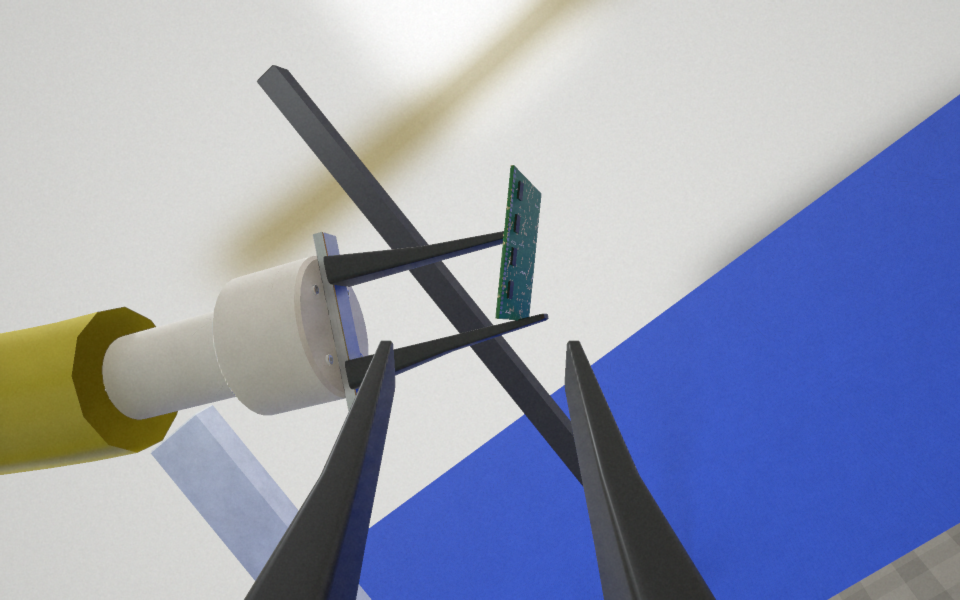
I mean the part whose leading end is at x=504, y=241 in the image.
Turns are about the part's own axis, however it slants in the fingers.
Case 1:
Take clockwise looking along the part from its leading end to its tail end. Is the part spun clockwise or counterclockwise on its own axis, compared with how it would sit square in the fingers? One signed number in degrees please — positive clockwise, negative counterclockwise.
19
